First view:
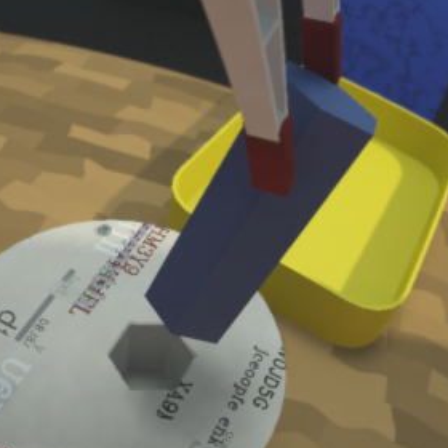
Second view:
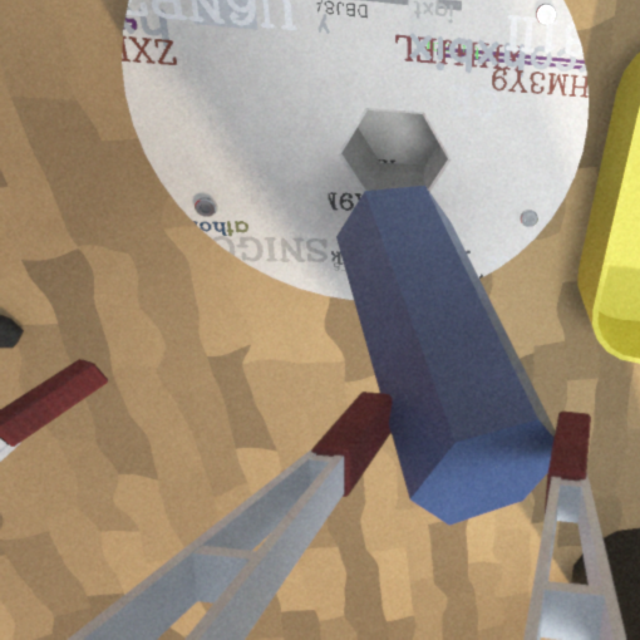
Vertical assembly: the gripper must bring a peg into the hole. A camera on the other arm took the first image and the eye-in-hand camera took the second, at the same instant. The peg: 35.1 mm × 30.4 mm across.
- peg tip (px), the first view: [189, 306]
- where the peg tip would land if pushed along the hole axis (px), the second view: [403, 185]
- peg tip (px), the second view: [396, 229]
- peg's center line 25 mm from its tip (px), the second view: [415, 280]
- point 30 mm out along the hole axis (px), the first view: [157, 314]
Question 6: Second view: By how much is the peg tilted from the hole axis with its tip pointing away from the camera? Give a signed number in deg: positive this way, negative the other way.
-9
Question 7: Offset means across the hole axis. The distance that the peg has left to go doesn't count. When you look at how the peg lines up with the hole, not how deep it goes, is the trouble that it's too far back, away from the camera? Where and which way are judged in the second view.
Yes
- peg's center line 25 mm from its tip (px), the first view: [221, 258]
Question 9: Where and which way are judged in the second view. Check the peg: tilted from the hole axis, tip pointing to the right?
no
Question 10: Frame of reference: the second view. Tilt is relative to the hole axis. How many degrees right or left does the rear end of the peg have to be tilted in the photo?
18° left.
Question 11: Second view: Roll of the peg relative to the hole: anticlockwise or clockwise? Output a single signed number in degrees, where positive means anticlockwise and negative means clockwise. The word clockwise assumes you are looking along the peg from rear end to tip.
+1
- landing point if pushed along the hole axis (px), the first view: [177, 361]
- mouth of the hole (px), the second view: [395, 157]
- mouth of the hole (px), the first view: [151, 354]
